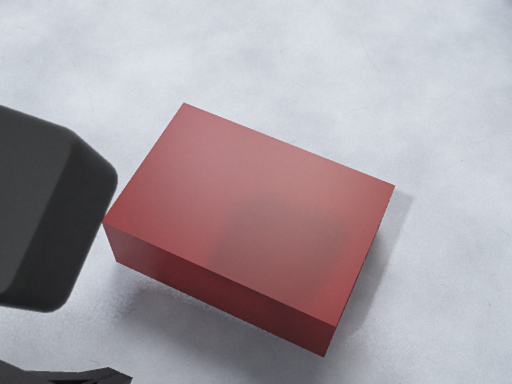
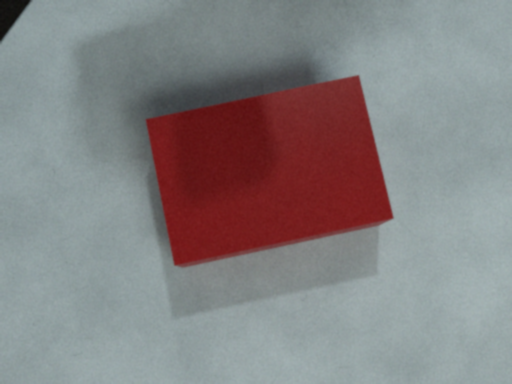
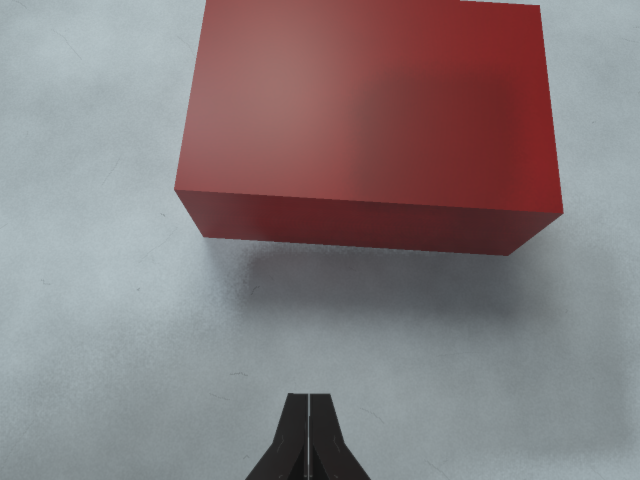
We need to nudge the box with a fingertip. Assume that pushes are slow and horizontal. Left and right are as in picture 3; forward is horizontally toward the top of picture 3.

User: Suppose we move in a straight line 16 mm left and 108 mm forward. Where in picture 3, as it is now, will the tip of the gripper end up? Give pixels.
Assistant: (263, 77)

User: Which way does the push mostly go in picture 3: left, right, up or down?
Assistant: up

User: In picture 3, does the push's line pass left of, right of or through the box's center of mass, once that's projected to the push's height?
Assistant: Left of it

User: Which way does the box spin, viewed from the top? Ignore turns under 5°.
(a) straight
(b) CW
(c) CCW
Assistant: b

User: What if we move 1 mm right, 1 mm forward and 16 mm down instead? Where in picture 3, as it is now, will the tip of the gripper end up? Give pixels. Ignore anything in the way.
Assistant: (311, 423)

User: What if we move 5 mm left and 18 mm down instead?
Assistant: (290, 427)
